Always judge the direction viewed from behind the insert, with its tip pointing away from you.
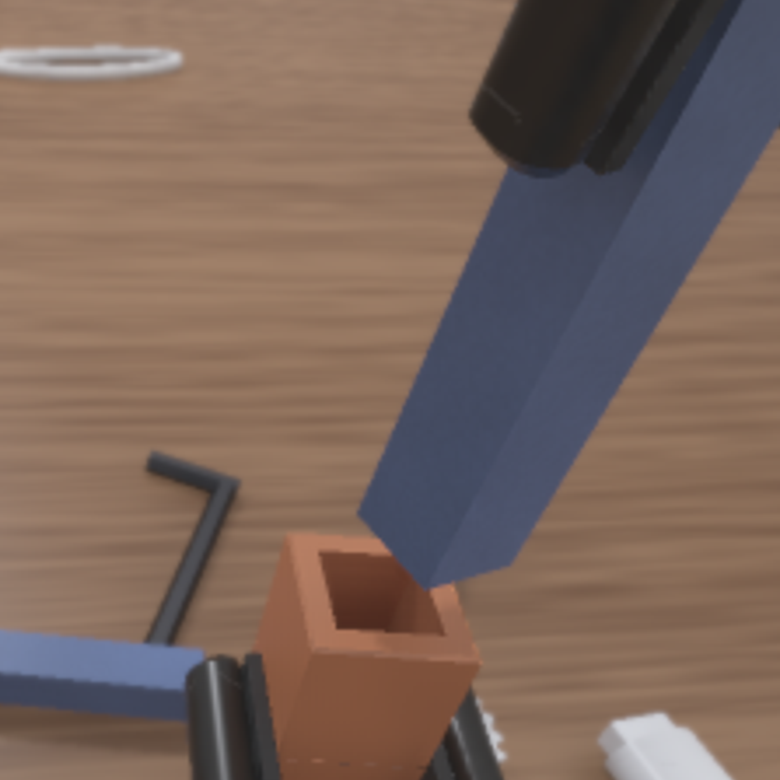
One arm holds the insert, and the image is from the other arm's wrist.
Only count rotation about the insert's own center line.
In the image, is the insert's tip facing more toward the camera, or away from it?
Away
